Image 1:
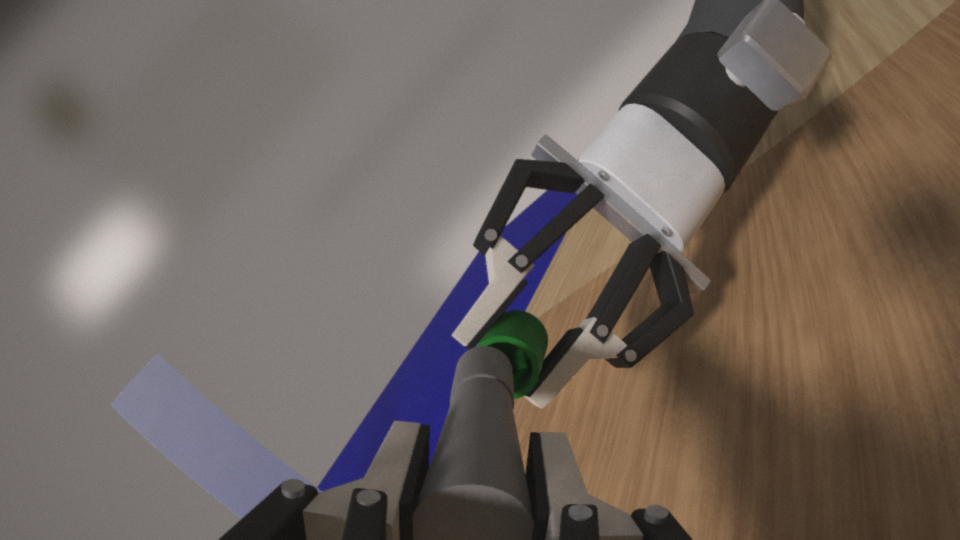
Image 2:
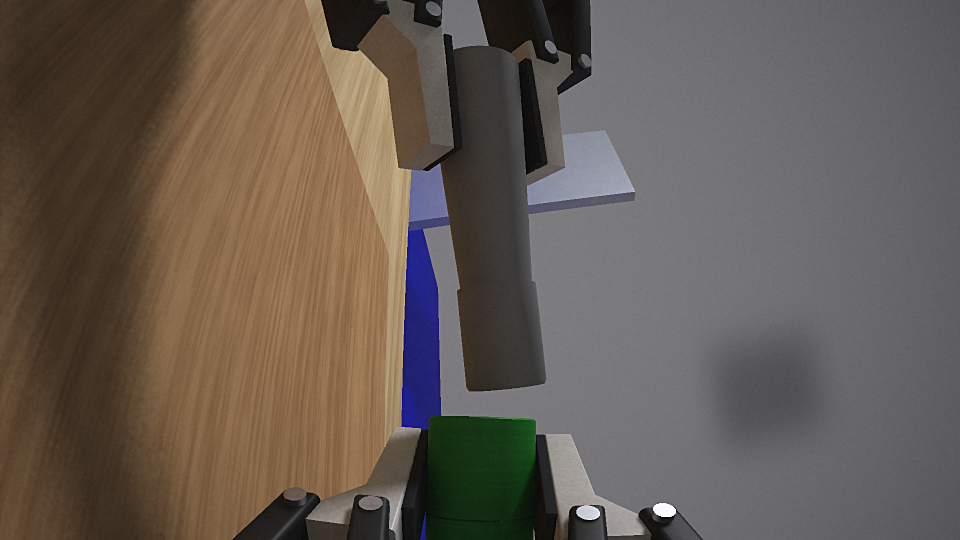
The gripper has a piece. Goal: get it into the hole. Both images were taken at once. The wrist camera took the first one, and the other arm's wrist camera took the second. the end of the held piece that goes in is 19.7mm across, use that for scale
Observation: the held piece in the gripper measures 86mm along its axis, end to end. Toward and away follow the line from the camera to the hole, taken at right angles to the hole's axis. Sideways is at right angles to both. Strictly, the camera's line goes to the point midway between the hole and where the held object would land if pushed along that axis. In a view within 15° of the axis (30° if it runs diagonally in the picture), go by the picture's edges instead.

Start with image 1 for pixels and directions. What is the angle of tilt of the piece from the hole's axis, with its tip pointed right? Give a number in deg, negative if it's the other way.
-9

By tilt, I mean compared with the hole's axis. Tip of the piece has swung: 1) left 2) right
1

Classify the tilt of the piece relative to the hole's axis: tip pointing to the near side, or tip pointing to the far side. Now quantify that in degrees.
Far side, 6 degrees

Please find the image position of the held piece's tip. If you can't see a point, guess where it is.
(484,371)

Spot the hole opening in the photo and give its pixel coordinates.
(504,369)

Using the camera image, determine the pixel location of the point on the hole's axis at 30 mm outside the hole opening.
(486,408)

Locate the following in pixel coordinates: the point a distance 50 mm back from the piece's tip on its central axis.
(478,445)

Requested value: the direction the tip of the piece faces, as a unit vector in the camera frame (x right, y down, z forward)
[0.04, -0.22, 0.97]

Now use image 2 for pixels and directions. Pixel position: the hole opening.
(482,418)

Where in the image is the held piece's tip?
(506,387)

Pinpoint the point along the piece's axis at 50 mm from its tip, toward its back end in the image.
(486,191)

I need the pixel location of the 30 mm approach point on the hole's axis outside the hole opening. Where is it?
(485,298)

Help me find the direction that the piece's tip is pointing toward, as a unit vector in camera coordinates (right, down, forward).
[0.10, 0.98, -0.17]

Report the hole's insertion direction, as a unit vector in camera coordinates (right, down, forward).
[-0.03, 0.95, -0.31]

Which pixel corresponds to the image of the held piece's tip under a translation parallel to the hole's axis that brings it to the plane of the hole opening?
(506,419)

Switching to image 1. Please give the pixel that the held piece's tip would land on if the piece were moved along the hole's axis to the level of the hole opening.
(489,362)

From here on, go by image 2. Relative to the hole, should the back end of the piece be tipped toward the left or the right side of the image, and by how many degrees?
Toward the right side, 7 degrees

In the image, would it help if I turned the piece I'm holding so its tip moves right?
No

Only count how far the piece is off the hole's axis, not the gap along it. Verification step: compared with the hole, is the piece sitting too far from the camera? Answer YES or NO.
YES

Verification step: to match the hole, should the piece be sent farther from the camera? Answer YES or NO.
NO
